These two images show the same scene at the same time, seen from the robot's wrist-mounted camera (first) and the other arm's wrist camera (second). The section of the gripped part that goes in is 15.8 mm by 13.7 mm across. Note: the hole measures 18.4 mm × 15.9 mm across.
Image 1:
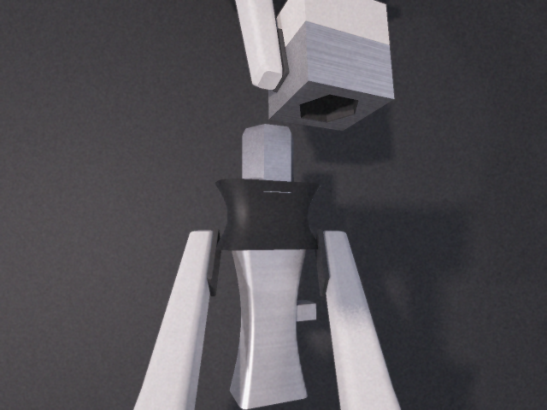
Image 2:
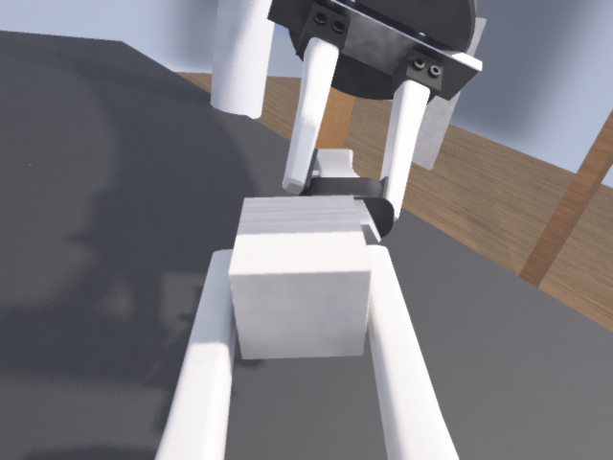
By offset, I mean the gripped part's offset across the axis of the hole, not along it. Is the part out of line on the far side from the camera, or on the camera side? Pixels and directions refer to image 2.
On the far side from the camera, 8.8 mm.
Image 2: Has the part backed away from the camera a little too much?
Yes
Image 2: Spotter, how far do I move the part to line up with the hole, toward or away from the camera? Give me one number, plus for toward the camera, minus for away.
+8.8 mm
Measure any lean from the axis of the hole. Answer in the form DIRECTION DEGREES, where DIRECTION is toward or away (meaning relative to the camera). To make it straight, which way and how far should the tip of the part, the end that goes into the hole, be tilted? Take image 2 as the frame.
away 5
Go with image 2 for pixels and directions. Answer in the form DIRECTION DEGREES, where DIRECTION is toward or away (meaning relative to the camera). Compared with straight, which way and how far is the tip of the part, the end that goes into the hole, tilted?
toward 5
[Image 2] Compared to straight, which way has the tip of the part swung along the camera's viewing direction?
Toward the camera
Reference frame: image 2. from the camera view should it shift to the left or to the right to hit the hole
to the left
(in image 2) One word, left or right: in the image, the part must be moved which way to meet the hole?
left
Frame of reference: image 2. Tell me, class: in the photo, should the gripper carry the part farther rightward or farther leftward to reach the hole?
It should carry it farther leftward.
